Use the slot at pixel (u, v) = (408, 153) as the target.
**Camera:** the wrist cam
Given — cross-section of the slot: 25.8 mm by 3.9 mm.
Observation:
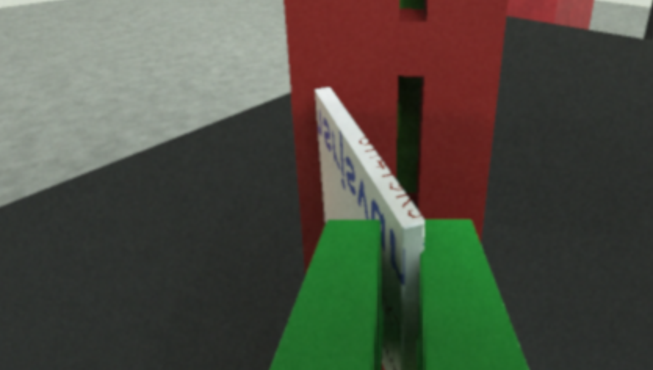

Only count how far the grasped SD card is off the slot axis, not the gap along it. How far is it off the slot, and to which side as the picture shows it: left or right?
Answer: 12.3 mm to the left
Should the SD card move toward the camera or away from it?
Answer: toward
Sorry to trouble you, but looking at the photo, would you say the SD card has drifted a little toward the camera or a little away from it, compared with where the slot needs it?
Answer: away
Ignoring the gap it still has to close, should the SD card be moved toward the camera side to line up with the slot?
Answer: Yes
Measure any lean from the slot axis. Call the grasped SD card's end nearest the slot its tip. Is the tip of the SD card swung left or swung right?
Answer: It's swung left.
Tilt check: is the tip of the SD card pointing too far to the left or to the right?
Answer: left
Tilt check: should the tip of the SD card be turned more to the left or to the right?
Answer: right
